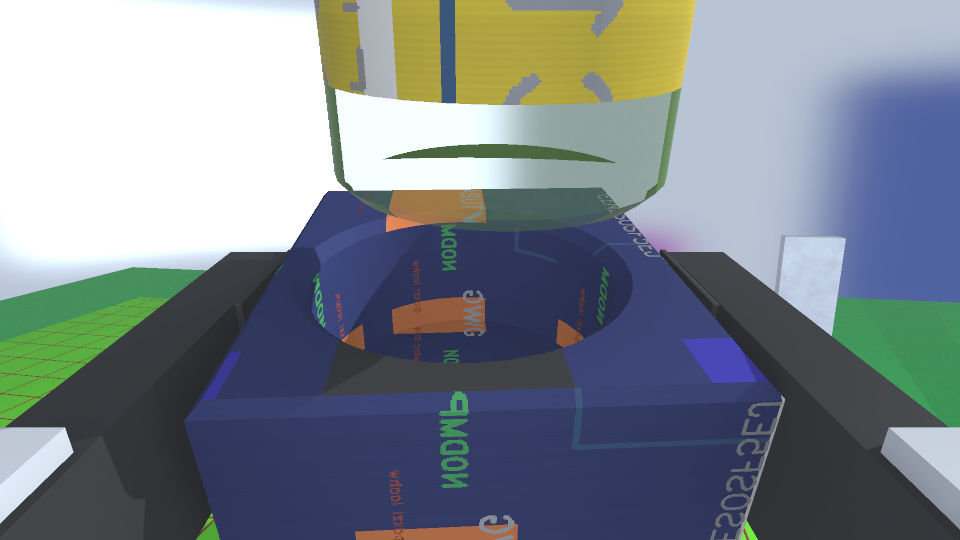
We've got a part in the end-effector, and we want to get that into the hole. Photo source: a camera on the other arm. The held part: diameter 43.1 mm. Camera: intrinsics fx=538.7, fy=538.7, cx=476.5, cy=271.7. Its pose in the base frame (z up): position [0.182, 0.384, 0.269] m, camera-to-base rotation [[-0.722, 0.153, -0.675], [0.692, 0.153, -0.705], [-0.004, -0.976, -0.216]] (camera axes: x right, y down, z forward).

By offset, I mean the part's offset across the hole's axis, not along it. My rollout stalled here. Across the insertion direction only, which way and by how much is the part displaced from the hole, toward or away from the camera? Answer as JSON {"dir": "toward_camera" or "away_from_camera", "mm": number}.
{"dir": "toward_camera", "mm": 4}
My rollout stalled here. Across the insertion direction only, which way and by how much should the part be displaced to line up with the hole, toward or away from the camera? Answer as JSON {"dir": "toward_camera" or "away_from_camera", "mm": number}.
{"dir": "away_from_camera", "mm": 4}
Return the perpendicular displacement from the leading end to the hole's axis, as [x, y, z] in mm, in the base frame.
[1.0, -6.1, 1.0]
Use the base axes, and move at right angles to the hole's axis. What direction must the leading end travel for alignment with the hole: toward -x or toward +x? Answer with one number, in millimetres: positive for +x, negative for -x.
1
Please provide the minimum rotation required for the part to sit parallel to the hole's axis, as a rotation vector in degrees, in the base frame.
[0, 0, 0]
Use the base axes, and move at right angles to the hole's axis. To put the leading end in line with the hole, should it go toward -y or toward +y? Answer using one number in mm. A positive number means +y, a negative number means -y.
-6
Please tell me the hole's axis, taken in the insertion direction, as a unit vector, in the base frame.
[-0.16, -0.18, -0.97]
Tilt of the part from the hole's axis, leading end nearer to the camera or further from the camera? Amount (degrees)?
0.0 degrees
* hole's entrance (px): [463, 265]
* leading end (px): [498, 177]
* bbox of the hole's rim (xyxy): [306, 212, 617, 352]
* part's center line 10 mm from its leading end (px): [500, 101]
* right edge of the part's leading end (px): [641, 178]
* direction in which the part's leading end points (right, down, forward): [-0.01, 0.90, 0.45]
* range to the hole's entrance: 8.4 cm
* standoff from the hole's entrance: 15 mm
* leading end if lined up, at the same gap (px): [462, 169]
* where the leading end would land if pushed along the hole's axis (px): [496, 276]
